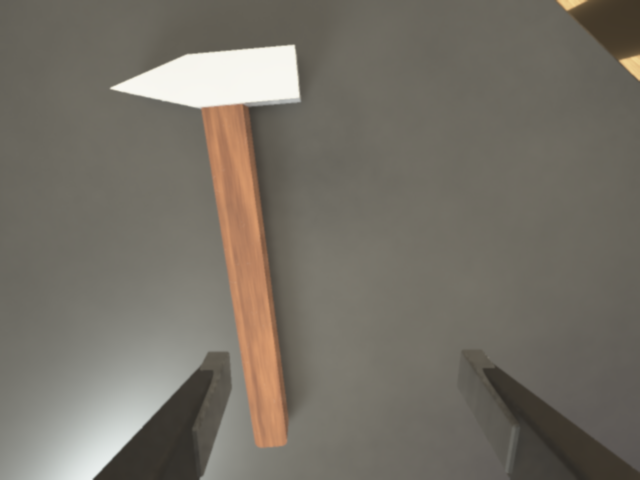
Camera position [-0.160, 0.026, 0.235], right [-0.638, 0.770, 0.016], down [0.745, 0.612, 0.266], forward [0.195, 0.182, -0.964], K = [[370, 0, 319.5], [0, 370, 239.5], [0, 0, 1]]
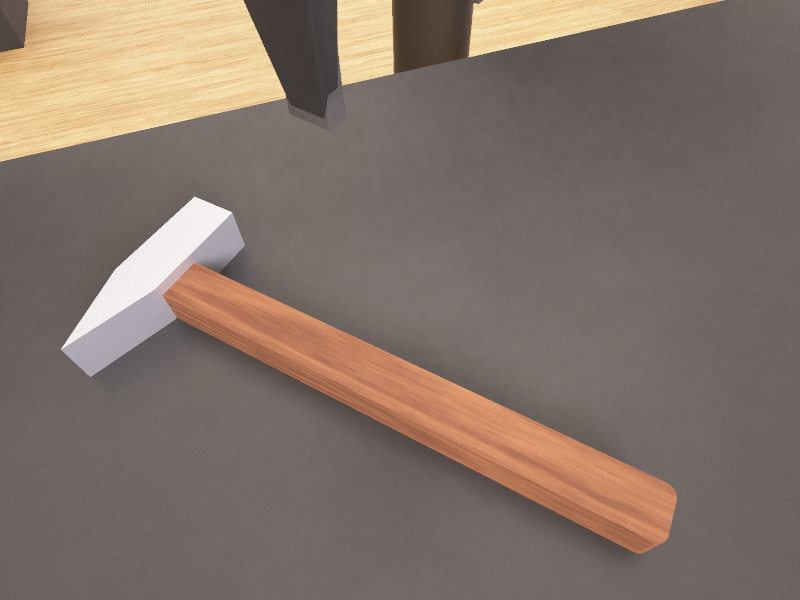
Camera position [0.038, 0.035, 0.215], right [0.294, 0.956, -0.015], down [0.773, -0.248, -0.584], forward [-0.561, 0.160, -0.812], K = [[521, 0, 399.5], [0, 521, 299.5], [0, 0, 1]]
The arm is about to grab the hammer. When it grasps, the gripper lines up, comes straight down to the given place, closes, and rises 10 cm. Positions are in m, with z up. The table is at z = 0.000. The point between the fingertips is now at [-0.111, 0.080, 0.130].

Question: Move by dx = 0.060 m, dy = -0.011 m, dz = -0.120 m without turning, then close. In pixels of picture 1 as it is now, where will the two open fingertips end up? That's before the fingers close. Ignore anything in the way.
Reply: [203, 312] and [315, 312]

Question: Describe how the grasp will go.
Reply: It swings in the fingers, since they grip too far from its center of mass.
